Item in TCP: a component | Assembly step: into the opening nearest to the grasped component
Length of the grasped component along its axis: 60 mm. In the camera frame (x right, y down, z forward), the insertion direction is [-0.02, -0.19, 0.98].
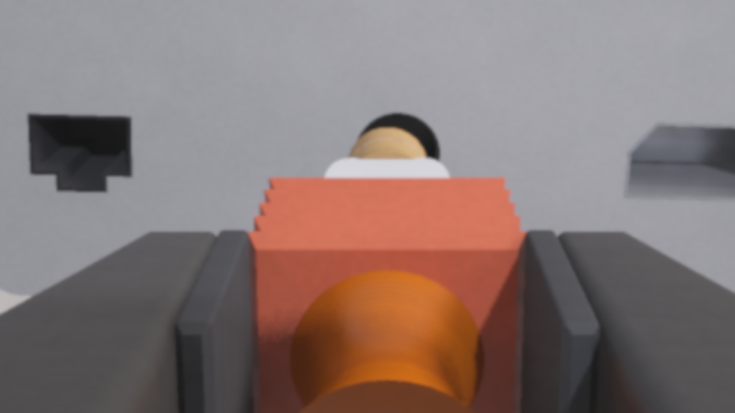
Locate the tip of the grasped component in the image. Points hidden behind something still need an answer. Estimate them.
(387, 165)

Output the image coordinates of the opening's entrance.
(397, 154)

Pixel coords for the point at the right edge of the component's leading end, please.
(424, 162)

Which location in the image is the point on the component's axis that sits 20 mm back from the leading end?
(387, 227)

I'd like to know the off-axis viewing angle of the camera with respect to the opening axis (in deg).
17.4°

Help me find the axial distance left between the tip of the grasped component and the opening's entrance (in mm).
9.7 mm

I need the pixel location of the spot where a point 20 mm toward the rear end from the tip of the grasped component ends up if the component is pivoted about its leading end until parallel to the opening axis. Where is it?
(390, 229)

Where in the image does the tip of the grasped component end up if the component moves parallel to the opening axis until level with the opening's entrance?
(385, 142)

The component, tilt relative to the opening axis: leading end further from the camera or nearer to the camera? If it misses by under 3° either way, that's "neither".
neither

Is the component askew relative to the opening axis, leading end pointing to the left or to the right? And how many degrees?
right, 0.9°

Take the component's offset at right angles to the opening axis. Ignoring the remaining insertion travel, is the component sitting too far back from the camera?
No.
